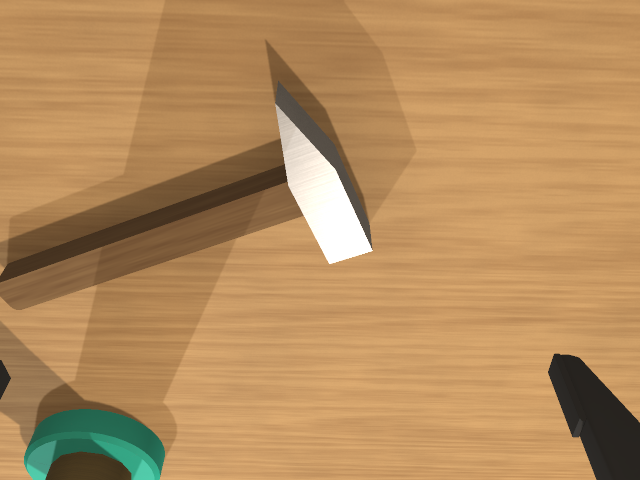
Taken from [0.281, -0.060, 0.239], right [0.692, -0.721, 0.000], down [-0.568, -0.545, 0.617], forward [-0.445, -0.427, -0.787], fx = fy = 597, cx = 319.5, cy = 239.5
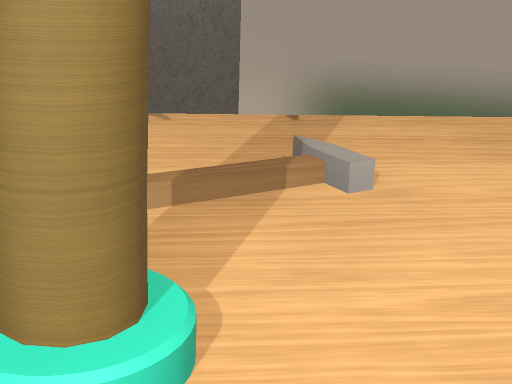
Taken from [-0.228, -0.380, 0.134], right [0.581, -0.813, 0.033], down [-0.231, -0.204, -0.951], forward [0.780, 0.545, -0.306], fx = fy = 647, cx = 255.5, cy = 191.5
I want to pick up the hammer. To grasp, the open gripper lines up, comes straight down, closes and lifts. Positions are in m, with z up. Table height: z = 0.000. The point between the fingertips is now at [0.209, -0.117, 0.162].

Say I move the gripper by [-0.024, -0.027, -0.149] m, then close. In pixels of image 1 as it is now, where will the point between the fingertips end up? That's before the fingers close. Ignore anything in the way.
[307, 149]

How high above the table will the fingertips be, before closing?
0.013 m

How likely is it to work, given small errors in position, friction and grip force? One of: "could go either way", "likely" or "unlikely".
likely

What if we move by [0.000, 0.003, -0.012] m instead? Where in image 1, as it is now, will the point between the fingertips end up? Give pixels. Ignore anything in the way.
[270, 313]

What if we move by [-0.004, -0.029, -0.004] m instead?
[362, 418]

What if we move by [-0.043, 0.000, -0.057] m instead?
[193, 286]

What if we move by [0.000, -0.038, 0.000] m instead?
[405, 442]
